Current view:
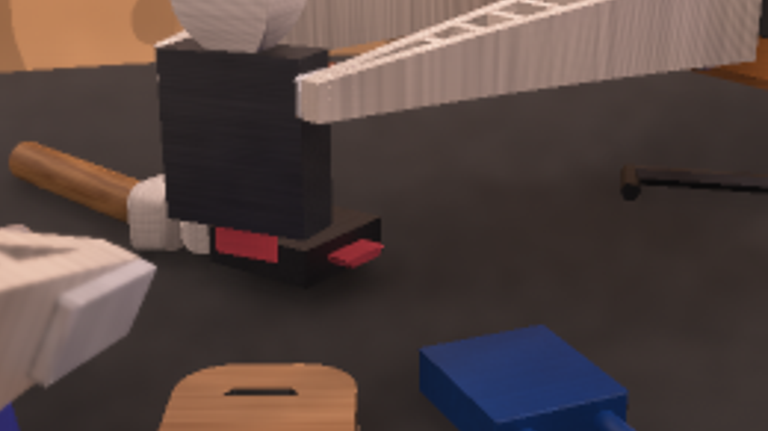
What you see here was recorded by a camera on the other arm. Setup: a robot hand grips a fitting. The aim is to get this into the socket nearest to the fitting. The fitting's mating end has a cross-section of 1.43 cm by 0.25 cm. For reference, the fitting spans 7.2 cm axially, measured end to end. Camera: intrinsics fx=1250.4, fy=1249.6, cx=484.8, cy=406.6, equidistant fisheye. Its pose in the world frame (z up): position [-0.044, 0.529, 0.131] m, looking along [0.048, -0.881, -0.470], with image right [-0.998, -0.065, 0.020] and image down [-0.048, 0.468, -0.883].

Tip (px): (250, 255)
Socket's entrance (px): (261, 391)
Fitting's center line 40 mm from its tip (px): (240, 48)
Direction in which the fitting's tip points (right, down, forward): [-0.02, 0.88, 0.47]
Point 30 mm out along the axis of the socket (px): (252, 248)
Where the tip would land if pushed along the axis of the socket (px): (258, 381)
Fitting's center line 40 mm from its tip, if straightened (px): (240, 48)
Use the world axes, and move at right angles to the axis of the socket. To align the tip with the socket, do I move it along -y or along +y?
+y
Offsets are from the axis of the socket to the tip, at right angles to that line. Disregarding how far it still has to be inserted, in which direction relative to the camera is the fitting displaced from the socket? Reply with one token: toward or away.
away
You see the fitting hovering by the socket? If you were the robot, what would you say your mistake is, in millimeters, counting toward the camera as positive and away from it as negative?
-4.4 mm
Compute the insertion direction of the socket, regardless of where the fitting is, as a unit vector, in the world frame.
[0.00, 0.00, -1.00]
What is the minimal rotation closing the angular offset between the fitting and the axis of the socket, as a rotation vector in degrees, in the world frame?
[0, 0, 0]
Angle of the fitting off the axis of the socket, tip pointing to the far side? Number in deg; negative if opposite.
0.0
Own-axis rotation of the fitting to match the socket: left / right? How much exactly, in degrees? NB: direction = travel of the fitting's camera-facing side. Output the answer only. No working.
Right, 26.9°
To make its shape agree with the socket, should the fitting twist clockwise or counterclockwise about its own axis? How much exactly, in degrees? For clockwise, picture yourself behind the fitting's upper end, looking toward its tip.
Counterclockwise, 26.9°
